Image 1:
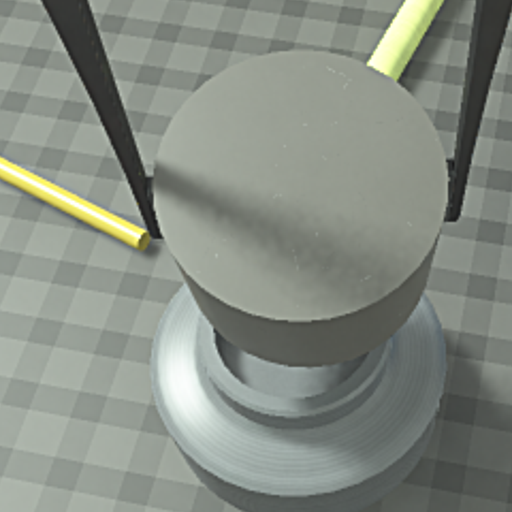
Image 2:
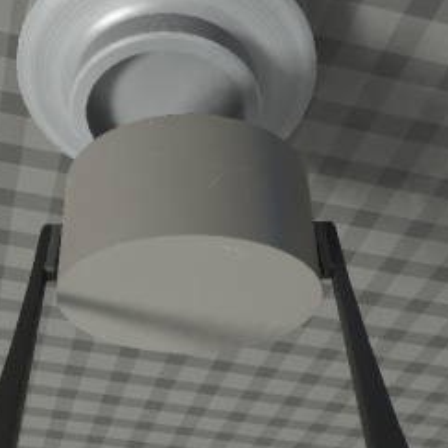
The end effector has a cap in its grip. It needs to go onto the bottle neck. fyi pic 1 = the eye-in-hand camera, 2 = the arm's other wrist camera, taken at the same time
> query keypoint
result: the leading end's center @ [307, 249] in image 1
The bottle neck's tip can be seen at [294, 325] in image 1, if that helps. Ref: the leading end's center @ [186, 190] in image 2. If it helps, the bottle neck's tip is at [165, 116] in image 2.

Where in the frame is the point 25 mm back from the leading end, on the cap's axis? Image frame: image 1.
[302, 193]
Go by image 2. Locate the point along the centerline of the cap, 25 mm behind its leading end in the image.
[188, 283]
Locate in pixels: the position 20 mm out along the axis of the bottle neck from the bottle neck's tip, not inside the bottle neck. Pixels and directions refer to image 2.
[164, 167]
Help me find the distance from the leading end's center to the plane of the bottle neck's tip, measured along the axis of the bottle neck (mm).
30 mm
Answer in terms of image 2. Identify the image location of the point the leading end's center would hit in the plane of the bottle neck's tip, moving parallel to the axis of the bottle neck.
[185, 110]
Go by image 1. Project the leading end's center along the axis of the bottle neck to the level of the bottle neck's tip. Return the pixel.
[314, 317]
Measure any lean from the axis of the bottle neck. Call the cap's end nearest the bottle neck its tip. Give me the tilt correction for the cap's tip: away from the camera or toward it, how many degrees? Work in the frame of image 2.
Away from the camera, 11°
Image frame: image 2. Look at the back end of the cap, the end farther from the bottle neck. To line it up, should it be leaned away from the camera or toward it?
Toward it
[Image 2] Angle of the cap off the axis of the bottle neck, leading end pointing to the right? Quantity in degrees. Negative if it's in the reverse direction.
0
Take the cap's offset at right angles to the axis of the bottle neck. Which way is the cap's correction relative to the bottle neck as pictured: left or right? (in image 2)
Left
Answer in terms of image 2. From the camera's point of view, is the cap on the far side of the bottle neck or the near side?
The near side
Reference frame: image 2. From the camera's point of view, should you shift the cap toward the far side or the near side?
The far side
